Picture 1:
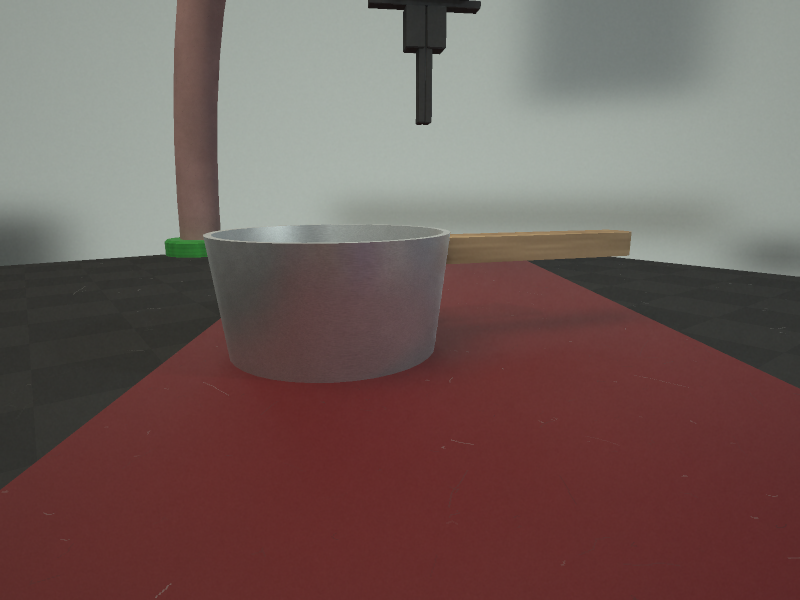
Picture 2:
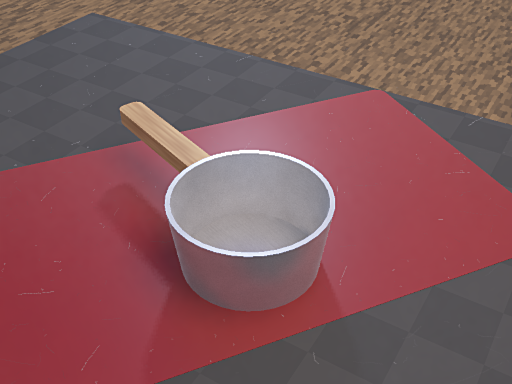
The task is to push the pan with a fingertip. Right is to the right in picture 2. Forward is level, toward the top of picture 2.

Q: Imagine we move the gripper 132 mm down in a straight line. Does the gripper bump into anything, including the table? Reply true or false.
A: false
